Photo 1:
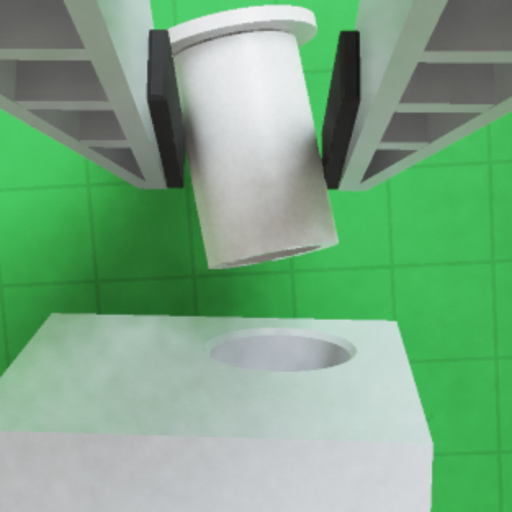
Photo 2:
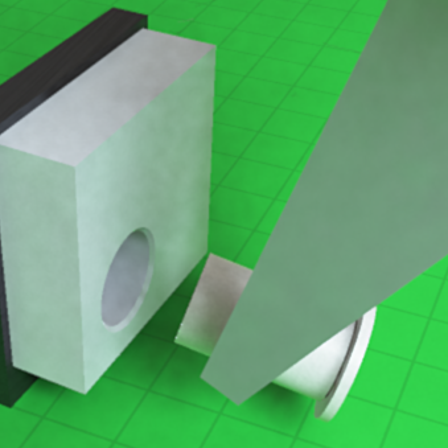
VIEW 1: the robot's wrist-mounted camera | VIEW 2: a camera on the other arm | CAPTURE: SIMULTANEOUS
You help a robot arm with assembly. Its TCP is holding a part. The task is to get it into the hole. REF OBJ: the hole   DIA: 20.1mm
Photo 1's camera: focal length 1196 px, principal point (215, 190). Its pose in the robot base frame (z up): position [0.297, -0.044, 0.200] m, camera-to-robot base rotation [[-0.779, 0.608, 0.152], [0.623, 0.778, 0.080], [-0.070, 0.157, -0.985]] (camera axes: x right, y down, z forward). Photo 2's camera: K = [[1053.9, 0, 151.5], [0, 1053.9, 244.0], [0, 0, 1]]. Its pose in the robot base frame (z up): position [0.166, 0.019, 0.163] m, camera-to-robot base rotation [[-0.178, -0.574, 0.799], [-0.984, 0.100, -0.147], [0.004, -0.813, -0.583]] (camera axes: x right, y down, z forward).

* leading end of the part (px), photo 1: (273, 255)
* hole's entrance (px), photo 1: (280, 348)
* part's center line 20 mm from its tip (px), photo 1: (246, 119)
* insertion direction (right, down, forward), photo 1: [0.00, 0.99, 0.16]
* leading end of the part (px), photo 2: (192, 297)
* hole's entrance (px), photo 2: (129, 280)
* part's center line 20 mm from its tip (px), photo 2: (288, 336)
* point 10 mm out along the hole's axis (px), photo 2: (173, 295)
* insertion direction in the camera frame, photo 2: [-0.88, -0.28, 0.39]
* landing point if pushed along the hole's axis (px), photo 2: (131, 277)
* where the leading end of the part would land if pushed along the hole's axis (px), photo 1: (272, 348)

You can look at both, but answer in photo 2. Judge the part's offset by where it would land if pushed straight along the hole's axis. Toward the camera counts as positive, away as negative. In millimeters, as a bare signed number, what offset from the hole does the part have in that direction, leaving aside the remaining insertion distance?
-0.8

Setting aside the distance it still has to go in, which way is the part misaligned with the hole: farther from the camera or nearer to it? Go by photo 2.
Farther

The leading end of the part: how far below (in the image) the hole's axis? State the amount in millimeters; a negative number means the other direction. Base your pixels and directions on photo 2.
-0.7

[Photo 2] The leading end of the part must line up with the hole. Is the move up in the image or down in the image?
down

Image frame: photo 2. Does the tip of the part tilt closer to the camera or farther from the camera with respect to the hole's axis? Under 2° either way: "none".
closer

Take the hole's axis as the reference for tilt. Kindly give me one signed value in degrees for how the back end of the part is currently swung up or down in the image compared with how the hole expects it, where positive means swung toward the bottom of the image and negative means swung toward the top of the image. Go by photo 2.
+3°
